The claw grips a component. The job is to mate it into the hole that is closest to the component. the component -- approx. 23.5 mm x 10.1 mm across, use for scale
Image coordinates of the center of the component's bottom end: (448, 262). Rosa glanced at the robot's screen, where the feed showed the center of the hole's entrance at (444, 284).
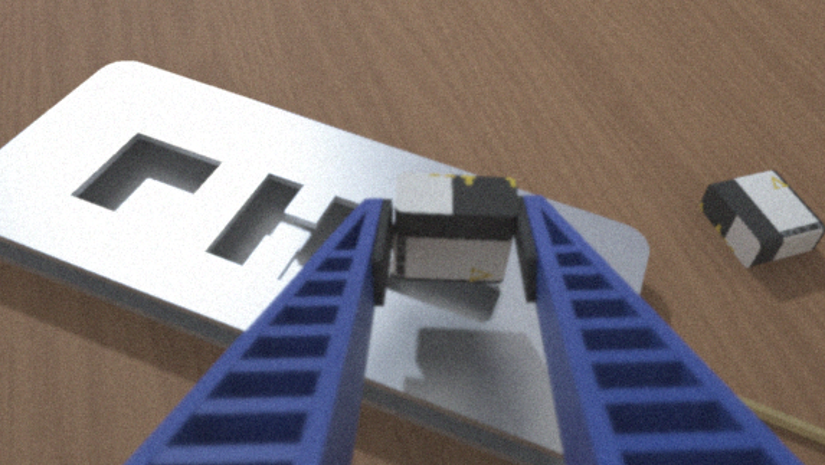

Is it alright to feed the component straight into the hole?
No. Swing the component's upper end 2 deg away from the viewer, pivoting on its bottom. Roll it 21 deg clockwise, as seen from its upper end. Shift the component 3.2 mm away from the viewer. Then push it straight in.
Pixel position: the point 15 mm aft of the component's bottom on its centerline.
(454, 216)
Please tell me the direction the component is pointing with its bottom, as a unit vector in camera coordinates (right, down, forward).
[-0.10, 0.69, 0.72]
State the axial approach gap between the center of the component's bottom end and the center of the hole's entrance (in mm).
11.9
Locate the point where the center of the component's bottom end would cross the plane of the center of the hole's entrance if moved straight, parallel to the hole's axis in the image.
(443, 295)
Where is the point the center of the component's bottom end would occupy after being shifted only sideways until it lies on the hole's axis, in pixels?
(449, 250)
